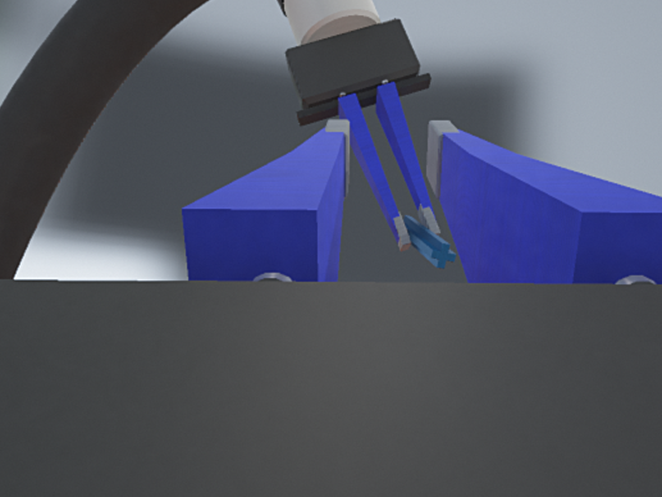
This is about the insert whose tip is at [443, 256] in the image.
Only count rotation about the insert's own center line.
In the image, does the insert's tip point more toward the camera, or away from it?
toward

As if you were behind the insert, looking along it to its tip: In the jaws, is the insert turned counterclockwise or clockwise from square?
counterclockwise

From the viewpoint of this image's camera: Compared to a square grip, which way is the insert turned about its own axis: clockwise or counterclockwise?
clockwise

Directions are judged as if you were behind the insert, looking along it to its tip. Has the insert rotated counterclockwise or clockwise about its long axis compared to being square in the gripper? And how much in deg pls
counterclockwise, 29 deg

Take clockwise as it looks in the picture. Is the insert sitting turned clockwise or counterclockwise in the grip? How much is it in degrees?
clockwise, 29 deg
